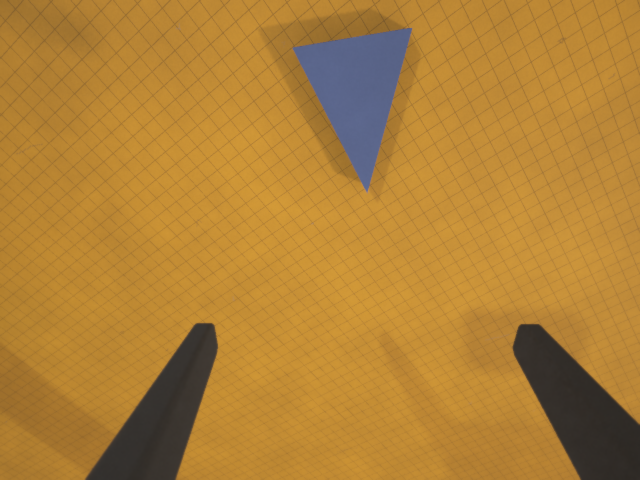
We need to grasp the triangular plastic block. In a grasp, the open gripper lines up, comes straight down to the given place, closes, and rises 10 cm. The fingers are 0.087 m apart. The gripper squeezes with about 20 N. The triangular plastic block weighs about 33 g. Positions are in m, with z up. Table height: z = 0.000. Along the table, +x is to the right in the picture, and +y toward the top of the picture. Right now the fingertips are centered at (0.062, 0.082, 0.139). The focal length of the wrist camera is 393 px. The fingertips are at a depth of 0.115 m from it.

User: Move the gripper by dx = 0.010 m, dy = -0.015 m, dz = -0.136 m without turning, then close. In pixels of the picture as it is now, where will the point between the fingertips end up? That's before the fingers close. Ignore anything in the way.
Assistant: (362, 204)

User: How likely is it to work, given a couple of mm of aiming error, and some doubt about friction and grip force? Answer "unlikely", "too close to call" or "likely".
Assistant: unlikely

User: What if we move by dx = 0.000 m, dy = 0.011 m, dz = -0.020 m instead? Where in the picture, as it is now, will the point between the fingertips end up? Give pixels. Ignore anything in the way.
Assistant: (361, 269)

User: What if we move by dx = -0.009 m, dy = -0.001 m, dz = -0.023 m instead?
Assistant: (333, 292)

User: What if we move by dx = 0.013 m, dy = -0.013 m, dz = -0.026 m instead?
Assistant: (392, 316)

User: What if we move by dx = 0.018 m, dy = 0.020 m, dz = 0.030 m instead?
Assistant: (472, 362)

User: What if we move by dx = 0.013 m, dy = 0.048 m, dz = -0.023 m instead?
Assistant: (411, 153)

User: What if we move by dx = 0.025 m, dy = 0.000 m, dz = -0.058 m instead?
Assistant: (412, 243)

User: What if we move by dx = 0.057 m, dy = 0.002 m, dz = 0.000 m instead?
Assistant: (562, 334)

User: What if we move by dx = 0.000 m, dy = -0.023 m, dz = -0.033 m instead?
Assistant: (354, 325)
